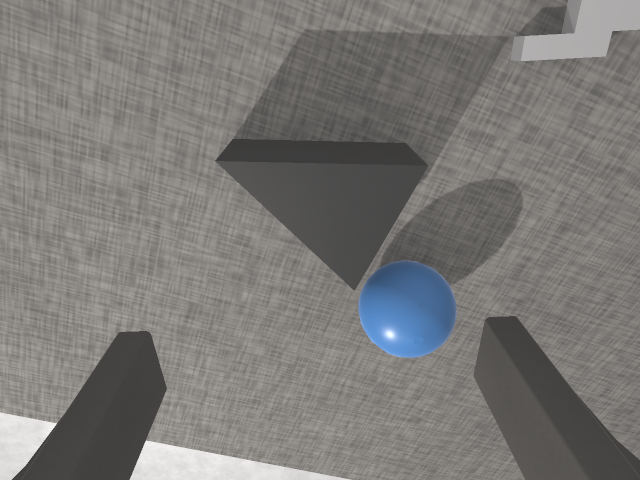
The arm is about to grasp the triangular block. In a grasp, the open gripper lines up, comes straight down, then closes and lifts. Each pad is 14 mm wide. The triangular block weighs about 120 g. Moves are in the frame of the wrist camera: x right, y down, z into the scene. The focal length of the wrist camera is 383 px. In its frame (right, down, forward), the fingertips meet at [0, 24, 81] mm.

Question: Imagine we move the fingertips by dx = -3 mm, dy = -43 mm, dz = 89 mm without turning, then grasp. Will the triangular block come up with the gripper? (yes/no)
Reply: no

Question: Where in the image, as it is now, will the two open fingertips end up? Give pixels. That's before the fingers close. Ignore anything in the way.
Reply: [237, 199] and [388, 193]

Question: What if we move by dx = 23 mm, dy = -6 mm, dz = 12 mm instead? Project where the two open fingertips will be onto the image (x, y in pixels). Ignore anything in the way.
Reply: [274, 320] and [551, 309]

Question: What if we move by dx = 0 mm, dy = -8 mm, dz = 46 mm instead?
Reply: [218, 292] and [420, 284]
